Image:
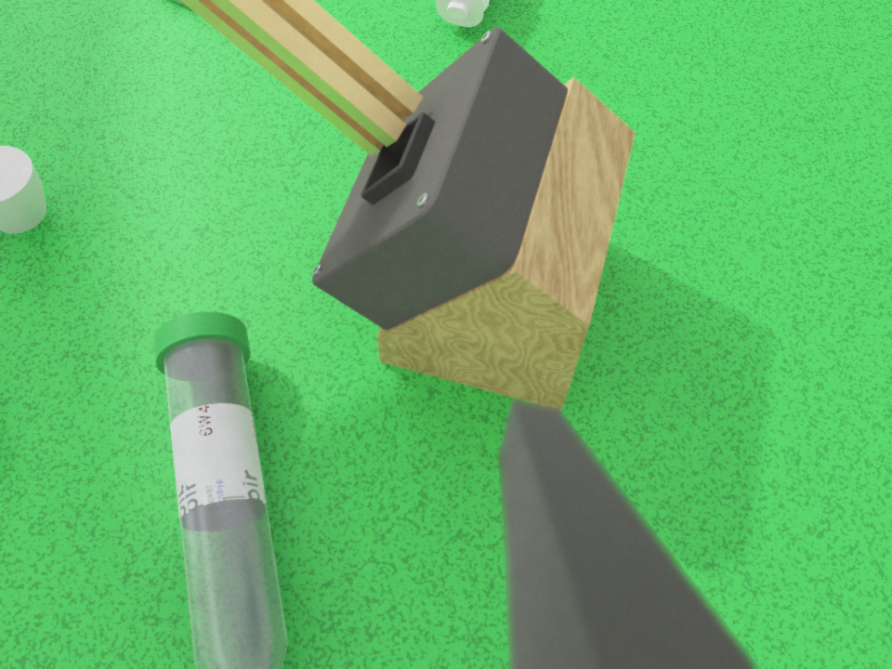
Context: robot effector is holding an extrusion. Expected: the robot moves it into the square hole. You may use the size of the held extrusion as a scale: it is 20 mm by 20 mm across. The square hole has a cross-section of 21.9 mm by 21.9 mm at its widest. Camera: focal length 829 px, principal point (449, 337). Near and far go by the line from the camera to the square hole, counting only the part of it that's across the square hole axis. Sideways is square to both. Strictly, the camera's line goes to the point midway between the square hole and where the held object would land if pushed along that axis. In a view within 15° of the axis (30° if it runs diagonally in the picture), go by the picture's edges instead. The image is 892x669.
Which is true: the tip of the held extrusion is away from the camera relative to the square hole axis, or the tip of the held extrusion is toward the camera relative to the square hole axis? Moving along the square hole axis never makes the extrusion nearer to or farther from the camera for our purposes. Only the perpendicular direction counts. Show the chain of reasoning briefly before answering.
Leading end at (396, 127), square hole at (391, 154)
Gap along the axis ≈ 0.8 mm
Pushed straight in, it lands at (398, 128)
Its miss has a component of 9.4 px away from the camera
Scale that way ≈ 0.73 px/mm
Offset = 9.4 / 0.73 = 12.9 mm
Answer: away

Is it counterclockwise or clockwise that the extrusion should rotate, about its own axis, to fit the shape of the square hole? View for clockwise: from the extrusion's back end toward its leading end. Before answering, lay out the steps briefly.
Across its leading end, its midline runs from (383, 148) to (409, 105)
Matched to the square hole, that would run from (386, 146) to (406, 108)
So it's rolled about 12° clockwise
Answer: counterclockwise

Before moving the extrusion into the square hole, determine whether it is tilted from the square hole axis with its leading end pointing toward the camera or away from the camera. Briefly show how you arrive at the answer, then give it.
If it were straight, the extrusion would be seen about 76° from end-on
It's seen about 78° from end-on
Its back end leans 78 - 76 = 2° away from the camera, so its leading end points toward the camera
Answer: toward

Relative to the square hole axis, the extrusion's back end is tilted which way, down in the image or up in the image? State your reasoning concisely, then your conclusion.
Leading end at (396, 127)
50 mm back along its center line: (279, 27)
If it were straight, that would be at (275, 34)
The difference has a component of 7.7 px up in the image
At about 3.12 px/mm, that's 7.7 / 3.12 = 2.5 mm
Its back end leans asin(2.5 / 50) = 3° that way, so its leading end points down in the image
Answer: up

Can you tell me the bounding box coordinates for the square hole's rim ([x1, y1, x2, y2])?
[364, 117, 418, 190]
